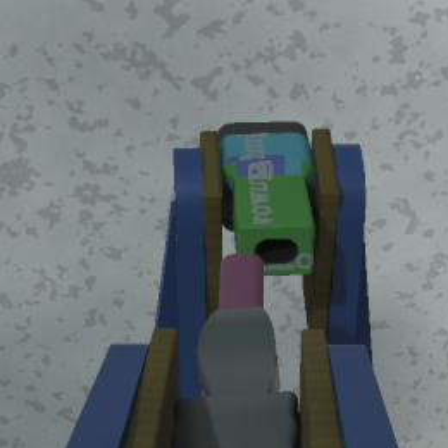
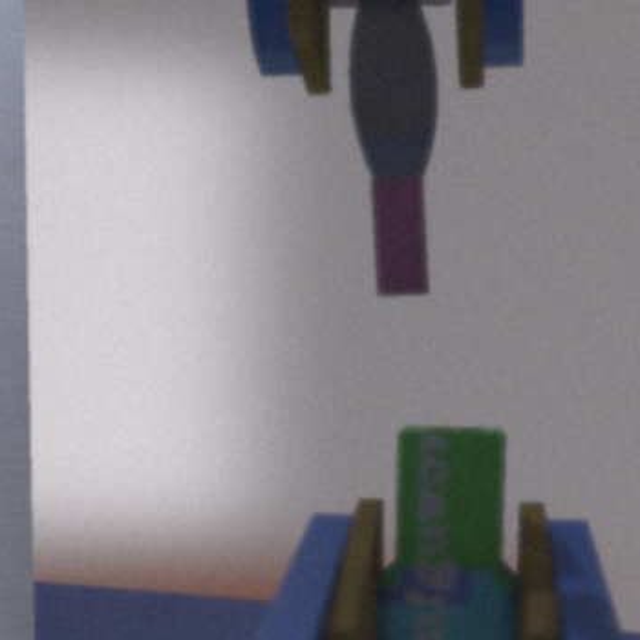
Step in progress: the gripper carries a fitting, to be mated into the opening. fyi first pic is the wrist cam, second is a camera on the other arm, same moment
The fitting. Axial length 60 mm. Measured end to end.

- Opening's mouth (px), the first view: [276, 251]
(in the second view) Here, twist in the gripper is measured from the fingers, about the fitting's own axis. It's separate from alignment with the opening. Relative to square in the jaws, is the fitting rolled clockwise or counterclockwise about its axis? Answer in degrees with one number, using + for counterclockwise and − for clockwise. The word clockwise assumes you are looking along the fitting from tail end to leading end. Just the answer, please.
6
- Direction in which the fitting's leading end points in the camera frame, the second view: [0.04, 0.99, 0.14]
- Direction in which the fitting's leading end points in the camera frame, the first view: [-0.02, -0.63, 0.78]
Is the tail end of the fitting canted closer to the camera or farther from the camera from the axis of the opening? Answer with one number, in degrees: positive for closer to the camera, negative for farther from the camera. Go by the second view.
3
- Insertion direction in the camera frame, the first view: [-0.09, -0.58, 0.81]
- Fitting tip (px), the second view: [403, 295]
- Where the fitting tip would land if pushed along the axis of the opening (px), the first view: [235, 209]
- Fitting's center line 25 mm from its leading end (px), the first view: [238, 417]
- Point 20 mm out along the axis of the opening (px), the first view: [291, 350]
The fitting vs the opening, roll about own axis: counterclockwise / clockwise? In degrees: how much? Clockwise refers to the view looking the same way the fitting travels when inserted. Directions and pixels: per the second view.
Counterclockwise, 6°
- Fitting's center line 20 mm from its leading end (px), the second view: [391, 68]
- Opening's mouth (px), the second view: [452, 428]
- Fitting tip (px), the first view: [241, 263]
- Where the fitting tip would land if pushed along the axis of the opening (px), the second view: [400, 423]
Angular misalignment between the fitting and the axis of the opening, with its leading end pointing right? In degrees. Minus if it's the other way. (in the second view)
4
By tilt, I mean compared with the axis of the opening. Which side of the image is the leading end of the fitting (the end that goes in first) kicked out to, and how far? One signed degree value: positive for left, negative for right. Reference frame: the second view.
-4°
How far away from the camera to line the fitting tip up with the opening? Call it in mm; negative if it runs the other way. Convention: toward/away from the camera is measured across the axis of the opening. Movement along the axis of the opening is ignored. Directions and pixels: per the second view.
-6
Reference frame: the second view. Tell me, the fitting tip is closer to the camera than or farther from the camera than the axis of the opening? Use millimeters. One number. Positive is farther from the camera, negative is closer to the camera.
6
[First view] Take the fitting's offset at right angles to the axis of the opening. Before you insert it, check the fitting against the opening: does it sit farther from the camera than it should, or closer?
Closer
